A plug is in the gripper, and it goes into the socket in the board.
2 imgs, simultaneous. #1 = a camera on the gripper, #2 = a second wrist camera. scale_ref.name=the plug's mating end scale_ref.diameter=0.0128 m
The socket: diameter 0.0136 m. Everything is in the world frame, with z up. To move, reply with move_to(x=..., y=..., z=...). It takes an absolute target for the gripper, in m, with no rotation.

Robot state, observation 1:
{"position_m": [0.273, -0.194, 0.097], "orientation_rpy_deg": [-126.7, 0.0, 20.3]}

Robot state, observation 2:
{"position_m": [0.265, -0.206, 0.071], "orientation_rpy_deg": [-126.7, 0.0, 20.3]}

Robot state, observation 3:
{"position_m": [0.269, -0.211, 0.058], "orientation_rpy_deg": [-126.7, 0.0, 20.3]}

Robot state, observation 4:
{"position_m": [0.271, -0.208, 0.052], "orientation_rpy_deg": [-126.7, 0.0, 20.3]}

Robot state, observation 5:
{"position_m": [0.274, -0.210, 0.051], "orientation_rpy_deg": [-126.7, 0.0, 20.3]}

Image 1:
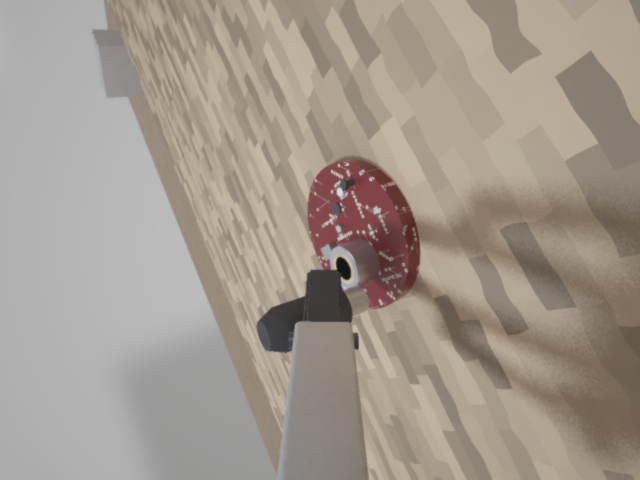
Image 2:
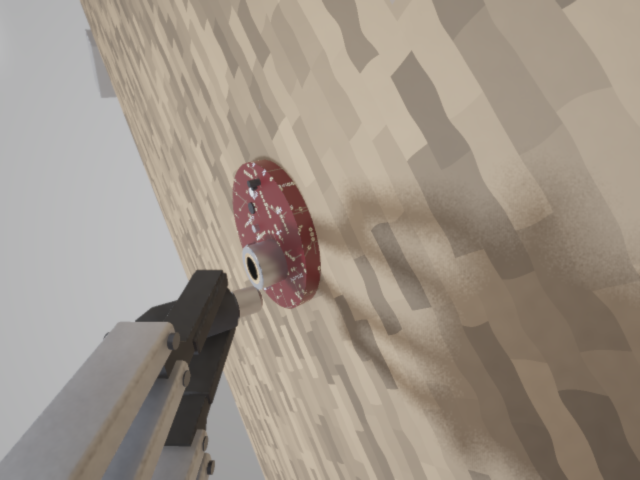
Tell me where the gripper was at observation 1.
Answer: [0.273, -0.194, 0.097]
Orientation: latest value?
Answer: [-126.7, 0.0, 20.3]
